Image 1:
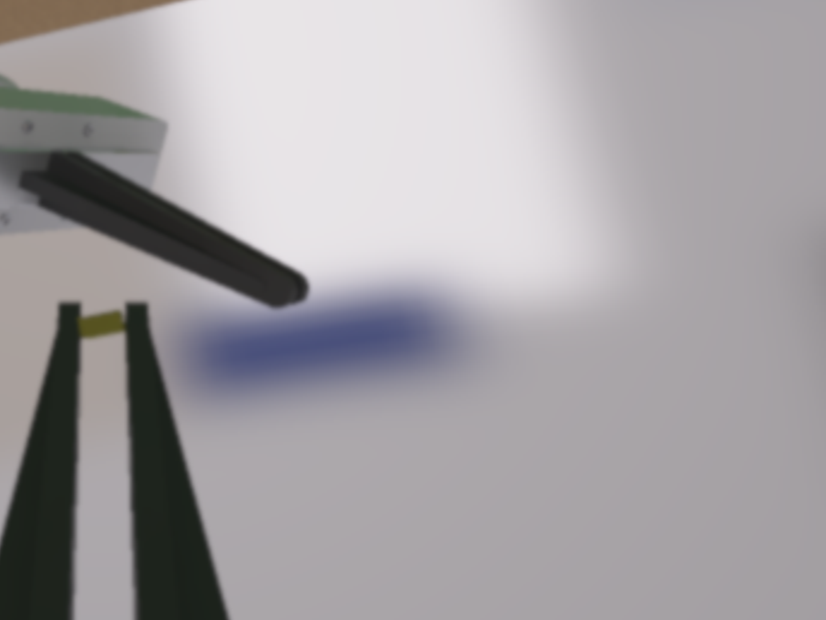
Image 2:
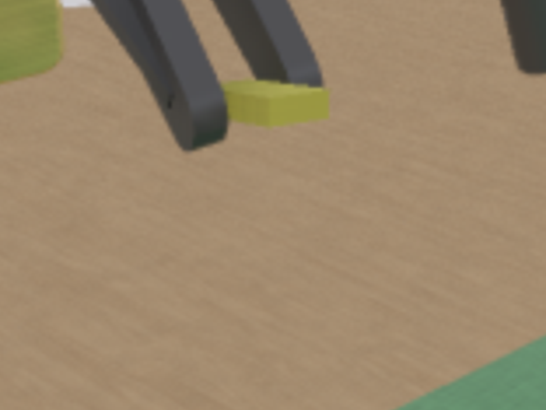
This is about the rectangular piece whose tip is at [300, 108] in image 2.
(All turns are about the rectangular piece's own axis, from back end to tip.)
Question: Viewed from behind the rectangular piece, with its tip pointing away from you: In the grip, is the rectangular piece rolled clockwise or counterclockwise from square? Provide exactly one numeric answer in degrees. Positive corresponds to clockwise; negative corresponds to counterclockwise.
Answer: -11
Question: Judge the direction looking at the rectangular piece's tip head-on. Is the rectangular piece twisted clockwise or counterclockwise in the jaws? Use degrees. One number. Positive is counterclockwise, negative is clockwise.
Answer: -11
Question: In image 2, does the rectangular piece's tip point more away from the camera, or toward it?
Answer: Toward
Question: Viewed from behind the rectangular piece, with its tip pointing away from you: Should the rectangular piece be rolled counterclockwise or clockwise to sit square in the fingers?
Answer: Clockwise
